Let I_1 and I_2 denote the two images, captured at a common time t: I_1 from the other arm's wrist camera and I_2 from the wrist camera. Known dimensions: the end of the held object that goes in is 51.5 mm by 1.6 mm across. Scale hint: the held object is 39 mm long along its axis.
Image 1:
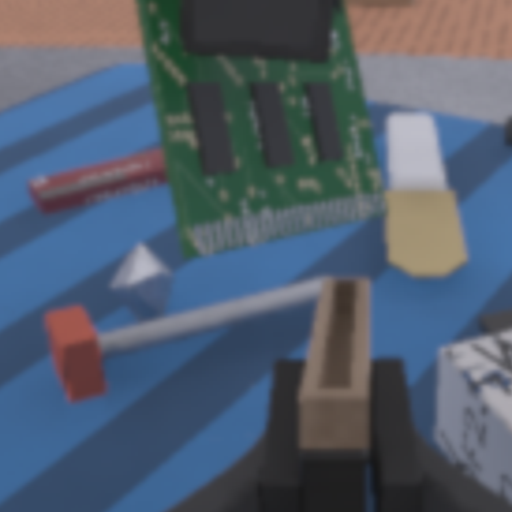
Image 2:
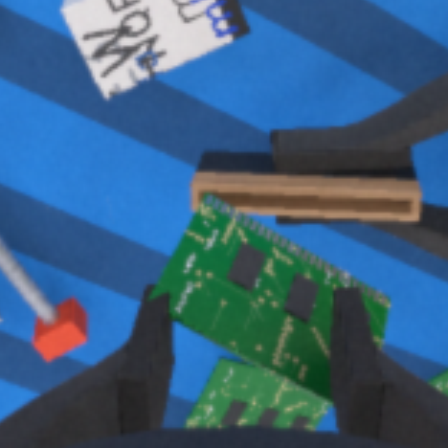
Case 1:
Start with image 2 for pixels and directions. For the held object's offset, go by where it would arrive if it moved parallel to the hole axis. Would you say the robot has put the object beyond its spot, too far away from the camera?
Yes

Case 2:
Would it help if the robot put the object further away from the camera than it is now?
No

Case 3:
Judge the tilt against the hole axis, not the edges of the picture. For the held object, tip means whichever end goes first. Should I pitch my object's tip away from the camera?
Yes.

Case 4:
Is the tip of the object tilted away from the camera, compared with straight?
No

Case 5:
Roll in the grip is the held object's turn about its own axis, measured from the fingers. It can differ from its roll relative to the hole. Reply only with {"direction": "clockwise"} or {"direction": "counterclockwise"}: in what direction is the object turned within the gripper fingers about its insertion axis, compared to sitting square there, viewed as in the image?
{"direction": "clockwise"}

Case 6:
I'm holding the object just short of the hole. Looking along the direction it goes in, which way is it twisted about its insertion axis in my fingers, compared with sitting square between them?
Clockwise

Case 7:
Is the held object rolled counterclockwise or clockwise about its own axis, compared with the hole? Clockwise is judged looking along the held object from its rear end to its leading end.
clockwise

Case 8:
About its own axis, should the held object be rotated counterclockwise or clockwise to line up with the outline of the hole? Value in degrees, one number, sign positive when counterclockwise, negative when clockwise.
29

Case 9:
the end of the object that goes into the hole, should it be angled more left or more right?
left
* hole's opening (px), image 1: (341, 325)
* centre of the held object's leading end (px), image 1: (301, 234)
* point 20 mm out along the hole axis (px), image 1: (339, 190)
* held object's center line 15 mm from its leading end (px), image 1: (281, 133)
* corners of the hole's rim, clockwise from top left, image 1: (334, 280), (357, 280), (350, 389), (317, 389)
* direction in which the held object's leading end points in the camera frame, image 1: [0.19, 0.98, -0.03]
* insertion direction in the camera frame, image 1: [0.02, 0.99, 0.16]
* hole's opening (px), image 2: (305, 202)
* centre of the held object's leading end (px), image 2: (299, 248)
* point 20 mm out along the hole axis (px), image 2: (303, 239)
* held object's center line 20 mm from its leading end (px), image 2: (280, 304)
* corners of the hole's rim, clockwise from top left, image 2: (198, 190), (413, 199), (411, 213), (198, 205)
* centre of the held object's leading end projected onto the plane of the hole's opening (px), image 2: (301, 222)
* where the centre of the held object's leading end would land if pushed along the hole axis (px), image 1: (303, 323)
